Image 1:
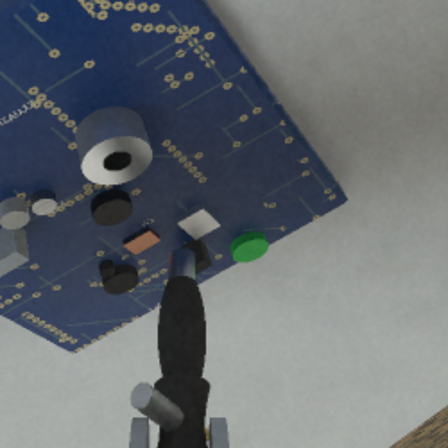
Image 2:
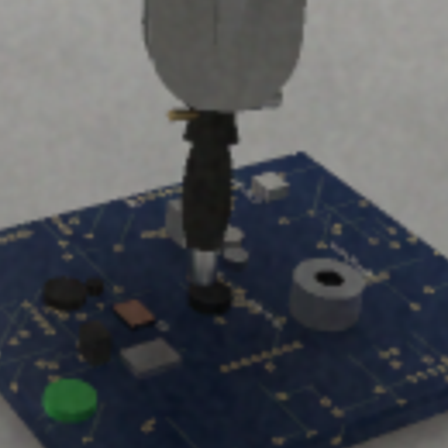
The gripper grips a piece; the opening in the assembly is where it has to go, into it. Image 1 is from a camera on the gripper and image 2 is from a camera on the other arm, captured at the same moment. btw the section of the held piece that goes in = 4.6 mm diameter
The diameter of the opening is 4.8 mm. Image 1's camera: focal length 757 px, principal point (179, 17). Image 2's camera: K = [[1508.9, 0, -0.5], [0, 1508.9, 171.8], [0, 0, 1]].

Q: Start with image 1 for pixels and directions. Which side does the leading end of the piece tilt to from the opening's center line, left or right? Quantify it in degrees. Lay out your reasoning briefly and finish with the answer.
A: Leading end at (181, 255)
20 mm back along its center line: (182, 368)
If it were straight, that would be at (215, 363)
The difference has a component of 33.9 px left
At about 6.46 px/mm, that's 33.9 / 6.46 = 5.2 mm
Its rear end leans asin(5.2 / 20) = 15° that way, so its leading end points right
So: 15° right
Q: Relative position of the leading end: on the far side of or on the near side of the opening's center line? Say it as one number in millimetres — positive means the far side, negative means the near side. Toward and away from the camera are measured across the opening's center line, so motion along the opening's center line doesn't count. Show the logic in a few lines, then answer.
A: Image 1: leading end at (181, 255), opening at (117, 161)
Image 2: leading end at (201, 279), opening at (329, 278)
Let g be the gap along the axis, d the offset away from image 1's camera, and s the offset to the right in image 1
s ≈ 5.9 mm
In image 1 it looks 18.7 mm out along the axis: 0.77 g + 0.63 d - 0.02 s = 18.7
In image 2 it looks -19.2 mm across the axis (right is positive): -0.92 d + 0.4 s = -19.2
Solving: g = 5.3 mm, d = 23.4 mm
So: 23.4
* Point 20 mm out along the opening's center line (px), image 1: (146, 269)
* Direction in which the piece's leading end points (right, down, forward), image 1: [0.00, -0.65, 0.76]
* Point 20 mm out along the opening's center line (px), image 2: (348, 173)
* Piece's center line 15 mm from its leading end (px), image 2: (207, 187)
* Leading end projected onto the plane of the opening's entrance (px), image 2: (197, 306)
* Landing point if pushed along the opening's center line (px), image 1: (174, 231)
